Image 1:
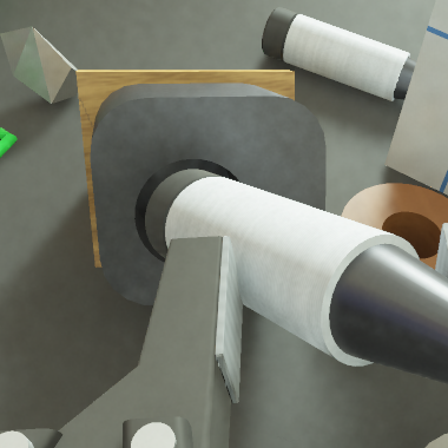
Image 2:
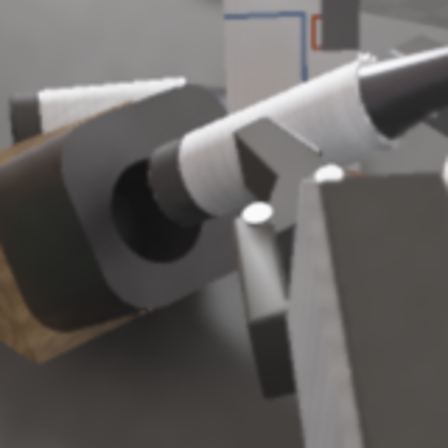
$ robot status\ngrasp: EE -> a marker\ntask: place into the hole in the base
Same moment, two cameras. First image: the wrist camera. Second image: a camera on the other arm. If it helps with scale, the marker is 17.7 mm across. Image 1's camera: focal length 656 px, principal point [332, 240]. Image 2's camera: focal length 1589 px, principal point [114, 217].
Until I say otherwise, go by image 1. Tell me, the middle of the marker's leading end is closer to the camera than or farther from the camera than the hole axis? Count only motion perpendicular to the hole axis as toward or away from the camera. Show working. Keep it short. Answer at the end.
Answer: Image 1: leading end at [188, 215], hole at [193, 215]
Image 2: leading end at [173, 188], hole at [157, 210]
Let g be the gap along the axis, d the offset away from image 1's camera, and s the offset to the right in image 1
s ≈ -1.0 mm
In image 1 it looks -0.4 mm out along the axis: 0.28 g + 0.96 d + 0.01 s = -0.4
In image 2 it looks 4.8 mm out along the axis: 0.56 g + 0.31 d + 0.77 s = 4.8
Solving: g = 12.1 mm, d = -3.9 mm
Answer: Closer

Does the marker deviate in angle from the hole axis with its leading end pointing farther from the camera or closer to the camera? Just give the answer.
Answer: Closer

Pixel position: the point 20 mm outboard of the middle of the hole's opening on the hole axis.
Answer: [206, 243]

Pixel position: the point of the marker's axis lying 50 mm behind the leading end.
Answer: [370, 299]

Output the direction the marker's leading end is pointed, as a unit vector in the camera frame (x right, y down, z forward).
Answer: [-0.63, -0.24, 0.73]

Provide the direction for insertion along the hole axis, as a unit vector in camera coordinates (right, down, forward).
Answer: [-0.31, -0.29, 0.91]

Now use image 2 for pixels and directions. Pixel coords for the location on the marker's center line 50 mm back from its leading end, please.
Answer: [376, 104]

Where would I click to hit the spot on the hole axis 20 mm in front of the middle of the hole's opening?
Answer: [208, 190]

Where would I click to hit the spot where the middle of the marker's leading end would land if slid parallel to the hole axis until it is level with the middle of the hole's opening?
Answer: [143, 200]

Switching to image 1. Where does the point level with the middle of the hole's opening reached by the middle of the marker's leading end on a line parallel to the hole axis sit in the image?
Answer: [181, 200]
